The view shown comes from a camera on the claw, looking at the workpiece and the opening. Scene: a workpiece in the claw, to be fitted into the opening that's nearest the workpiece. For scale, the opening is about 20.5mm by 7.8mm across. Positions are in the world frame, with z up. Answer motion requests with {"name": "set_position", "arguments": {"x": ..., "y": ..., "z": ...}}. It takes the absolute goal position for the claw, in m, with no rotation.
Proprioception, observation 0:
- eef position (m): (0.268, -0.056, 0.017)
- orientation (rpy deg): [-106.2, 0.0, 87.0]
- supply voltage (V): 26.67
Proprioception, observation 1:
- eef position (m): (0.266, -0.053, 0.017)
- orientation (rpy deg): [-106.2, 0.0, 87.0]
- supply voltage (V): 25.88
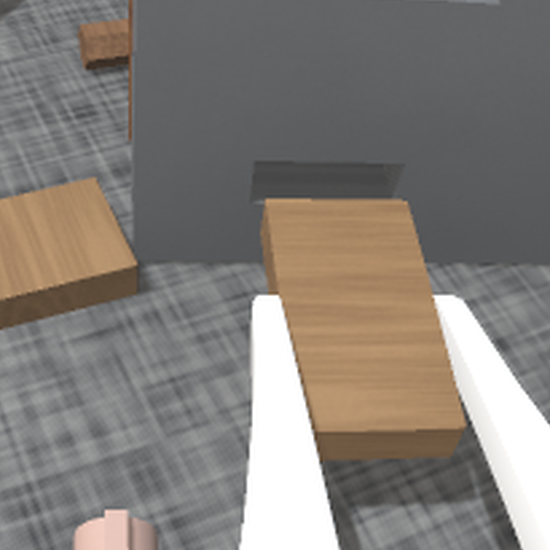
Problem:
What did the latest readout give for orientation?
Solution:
[-106.2, 0.0, 87.0]
